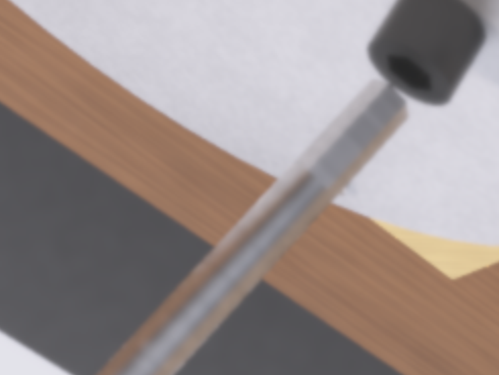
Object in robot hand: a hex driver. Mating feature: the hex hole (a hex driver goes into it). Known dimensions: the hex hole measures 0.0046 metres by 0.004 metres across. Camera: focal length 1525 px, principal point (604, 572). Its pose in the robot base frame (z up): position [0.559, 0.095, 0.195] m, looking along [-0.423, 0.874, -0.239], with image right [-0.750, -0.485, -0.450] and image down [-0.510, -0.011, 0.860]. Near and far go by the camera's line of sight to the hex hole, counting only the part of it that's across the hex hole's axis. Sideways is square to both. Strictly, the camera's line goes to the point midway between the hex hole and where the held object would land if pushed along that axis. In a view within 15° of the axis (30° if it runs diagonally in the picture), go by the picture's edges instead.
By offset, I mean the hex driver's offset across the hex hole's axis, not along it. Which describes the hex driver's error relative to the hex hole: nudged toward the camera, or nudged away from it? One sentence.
It's nudged away from the camera.
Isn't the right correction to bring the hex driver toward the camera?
Yes
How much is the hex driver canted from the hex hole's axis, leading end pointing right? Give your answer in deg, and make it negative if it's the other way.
10
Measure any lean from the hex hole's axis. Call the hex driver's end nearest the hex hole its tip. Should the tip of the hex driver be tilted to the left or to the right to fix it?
The tip should be tilted to the left.
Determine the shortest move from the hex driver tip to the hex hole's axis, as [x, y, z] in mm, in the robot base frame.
[0.0, -0.9, 0.0]
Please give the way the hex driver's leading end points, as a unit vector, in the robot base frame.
[-0.16, -0.11, -0.98]
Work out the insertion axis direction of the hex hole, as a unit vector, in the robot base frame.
[0.00, 0.00, -1.00]
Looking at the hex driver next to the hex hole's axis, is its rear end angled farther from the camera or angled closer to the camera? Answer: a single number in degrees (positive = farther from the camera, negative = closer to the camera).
5
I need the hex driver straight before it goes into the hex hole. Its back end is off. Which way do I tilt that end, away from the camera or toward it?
Toward the camera.
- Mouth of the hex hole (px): (409, 73)
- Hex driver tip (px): (392, 96)
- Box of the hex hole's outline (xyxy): [386, 54, 431, 90]
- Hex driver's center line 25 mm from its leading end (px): (186, 319)
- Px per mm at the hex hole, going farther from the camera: 5.5
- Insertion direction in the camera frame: [0.45, -0.86, 0.24]
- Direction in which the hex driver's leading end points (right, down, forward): [0.61, -0.76, 0.21]
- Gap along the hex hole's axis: 2.2 mm
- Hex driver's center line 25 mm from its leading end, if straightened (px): (236, 350)
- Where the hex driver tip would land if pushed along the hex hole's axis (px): (405, 75)
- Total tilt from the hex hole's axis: 11 deg
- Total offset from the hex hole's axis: 0.9 mm
